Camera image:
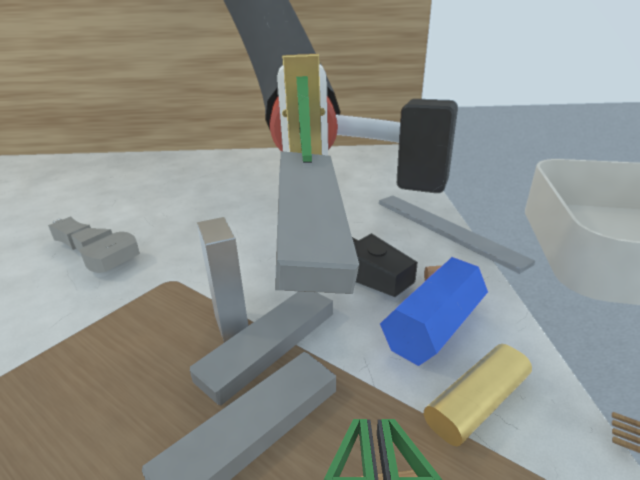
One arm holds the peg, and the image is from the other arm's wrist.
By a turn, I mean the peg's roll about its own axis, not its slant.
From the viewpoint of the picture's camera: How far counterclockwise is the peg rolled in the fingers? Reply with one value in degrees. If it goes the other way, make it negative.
-9

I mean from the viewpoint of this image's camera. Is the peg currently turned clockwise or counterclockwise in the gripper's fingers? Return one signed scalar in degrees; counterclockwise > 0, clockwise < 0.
-9

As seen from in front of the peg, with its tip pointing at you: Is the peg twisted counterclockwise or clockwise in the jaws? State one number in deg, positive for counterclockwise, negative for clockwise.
-9

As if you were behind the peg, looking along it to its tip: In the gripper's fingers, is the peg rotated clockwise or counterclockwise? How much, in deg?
Counterclockwise, 9°
